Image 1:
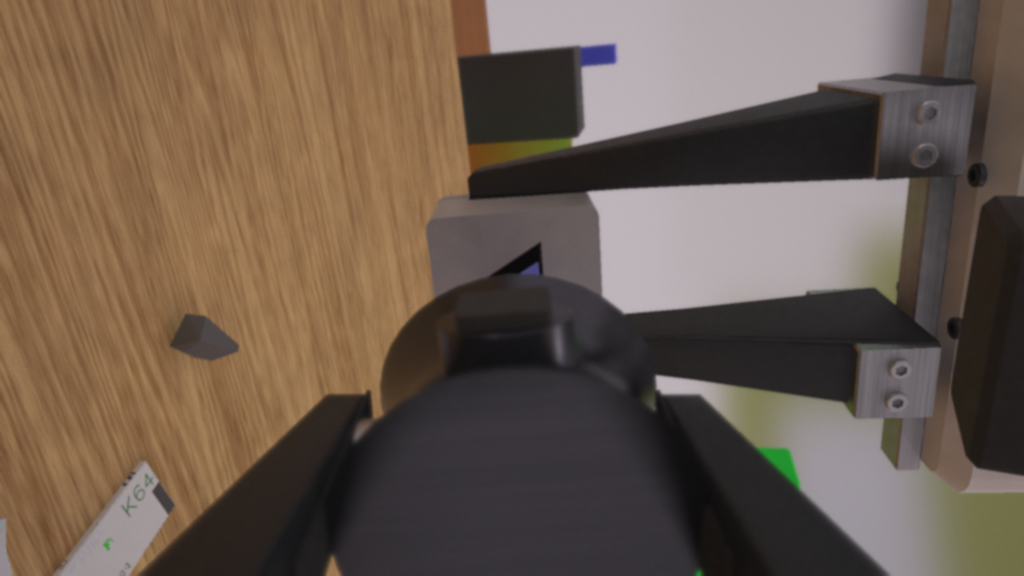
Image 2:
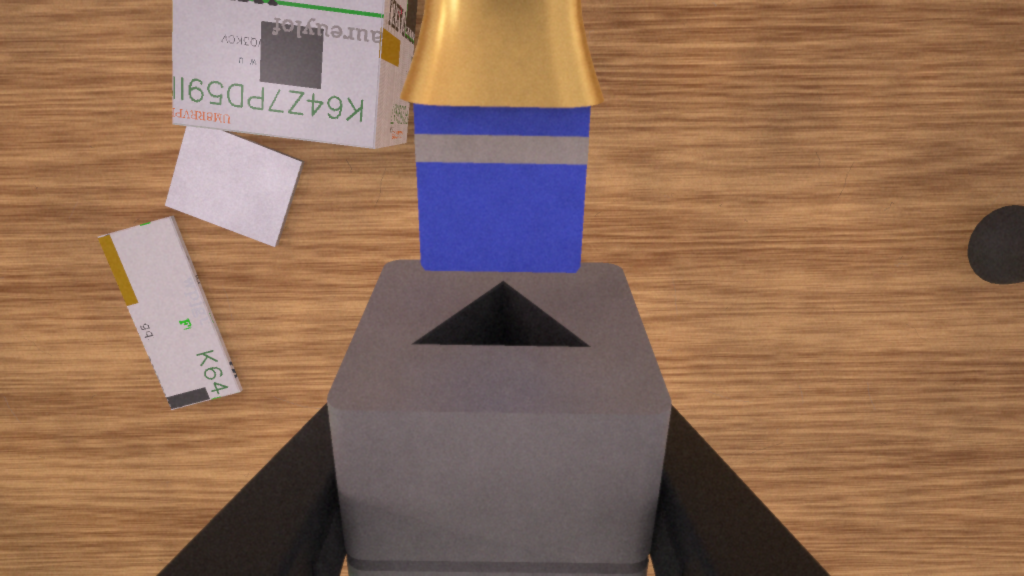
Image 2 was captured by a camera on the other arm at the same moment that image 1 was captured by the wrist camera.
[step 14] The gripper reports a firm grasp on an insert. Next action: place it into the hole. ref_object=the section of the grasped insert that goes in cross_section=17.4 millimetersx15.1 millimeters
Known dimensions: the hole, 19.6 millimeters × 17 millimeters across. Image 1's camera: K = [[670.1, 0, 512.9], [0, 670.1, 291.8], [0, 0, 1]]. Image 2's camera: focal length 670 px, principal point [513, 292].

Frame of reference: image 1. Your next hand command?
It's lined up and straight, so push it straight in.
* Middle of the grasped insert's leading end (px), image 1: [517, 301]
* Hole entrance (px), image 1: [517, 287]
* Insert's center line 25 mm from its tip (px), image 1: [517, 351]
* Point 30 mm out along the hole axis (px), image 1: [518, 342]
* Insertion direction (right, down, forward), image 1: [0.00, -0.34, 0.94]
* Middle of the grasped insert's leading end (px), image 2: [501, 255]
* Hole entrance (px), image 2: [502, 321]
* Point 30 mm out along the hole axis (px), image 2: [505, 62]
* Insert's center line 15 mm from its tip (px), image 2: [502, 125]
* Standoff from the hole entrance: 8.6 mm
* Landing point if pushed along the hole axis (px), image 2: [500, 320]
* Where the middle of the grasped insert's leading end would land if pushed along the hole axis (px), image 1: [516, 288]

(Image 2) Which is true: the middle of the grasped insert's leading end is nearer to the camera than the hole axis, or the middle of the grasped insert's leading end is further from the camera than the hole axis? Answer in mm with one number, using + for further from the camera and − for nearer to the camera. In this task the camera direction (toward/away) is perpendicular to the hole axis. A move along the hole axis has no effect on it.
+0.2

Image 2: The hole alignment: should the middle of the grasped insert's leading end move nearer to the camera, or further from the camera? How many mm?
0.2 mm nearer
